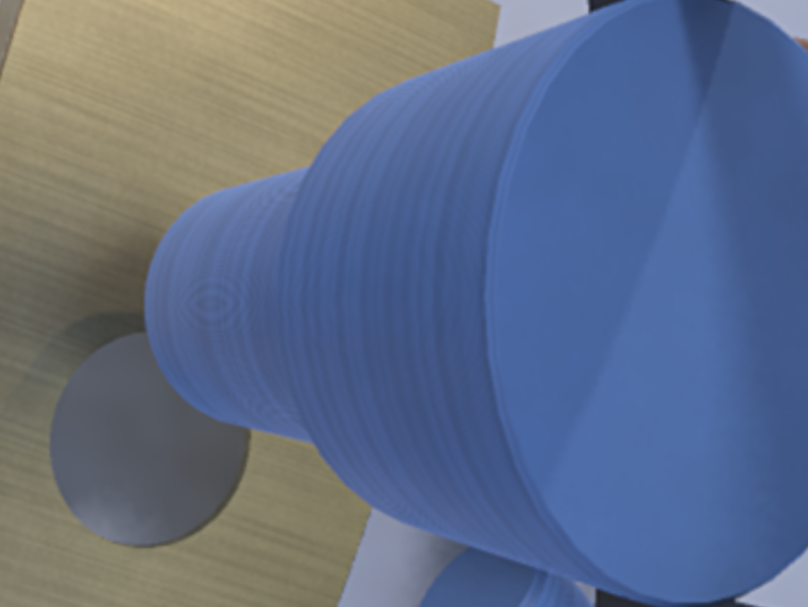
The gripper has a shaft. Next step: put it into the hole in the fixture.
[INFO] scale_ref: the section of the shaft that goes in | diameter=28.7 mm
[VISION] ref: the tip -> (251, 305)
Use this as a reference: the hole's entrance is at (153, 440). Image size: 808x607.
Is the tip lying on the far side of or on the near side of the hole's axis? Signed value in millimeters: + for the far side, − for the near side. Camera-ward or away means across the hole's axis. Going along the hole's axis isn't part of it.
3.5

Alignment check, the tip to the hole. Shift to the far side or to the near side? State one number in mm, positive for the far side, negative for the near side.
-3.5

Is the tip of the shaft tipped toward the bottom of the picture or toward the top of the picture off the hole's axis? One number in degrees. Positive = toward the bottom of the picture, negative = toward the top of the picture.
0

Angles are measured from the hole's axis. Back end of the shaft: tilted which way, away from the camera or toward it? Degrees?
Toward the camera, 2°

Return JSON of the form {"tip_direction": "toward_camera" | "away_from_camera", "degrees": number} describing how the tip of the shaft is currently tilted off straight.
{"tip_direction": "away_from_camera", "degrees": 2}

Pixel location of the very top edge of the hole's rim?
(168, 332)

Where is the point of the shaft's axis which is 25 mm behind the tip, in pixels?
(341, 304)

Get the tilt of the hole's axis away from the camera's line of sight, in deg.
21°

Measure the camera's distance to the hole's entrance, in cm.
17.1 cm

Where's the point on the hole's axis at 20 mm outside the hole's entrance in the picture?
(208, 457)

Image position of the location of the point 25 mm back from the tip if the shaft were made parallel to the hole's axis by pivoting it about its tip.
(348, 304)

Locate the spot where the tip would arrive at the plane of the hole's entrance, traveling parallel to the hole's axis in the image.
(195, 306)
